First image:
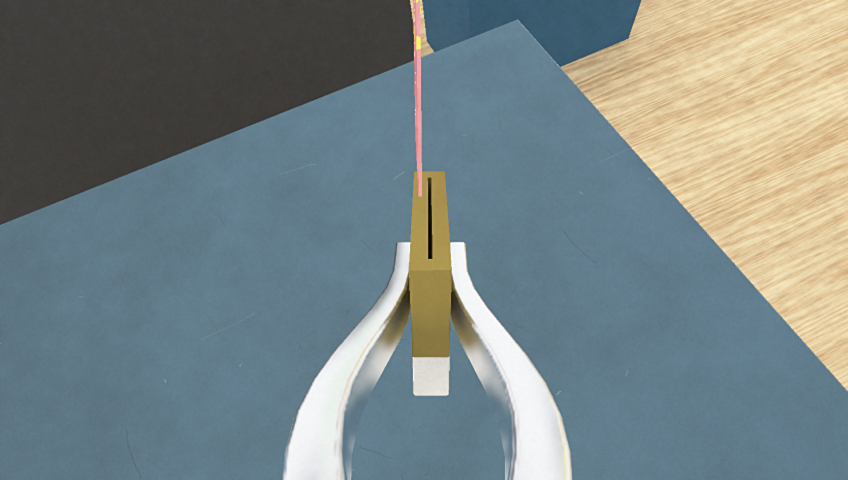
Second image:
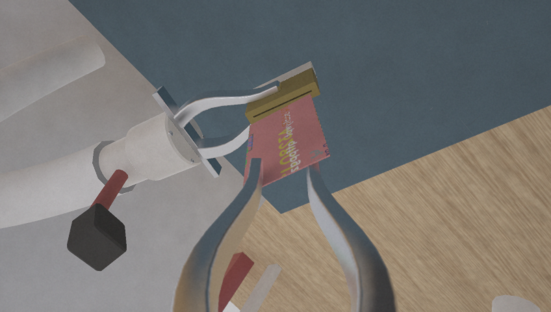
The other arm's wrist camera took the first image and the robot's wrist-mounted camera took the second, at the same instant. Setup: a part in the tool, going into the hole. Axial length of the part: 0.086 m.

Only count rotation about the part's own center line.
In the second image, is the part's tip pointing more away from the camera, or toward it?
away
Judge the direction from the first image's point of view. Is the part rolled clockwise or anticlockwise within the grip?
anticlockwise
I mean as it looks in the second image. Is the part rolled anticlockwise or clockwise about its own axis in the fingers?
anticlockwise
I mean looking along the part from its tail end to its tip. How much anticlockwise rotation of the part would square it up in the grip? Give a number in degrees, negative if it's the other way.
-28
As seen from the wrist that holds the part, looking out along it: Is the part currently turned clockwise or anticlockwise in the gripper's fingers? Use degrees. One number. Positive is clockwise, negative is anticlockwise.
-28
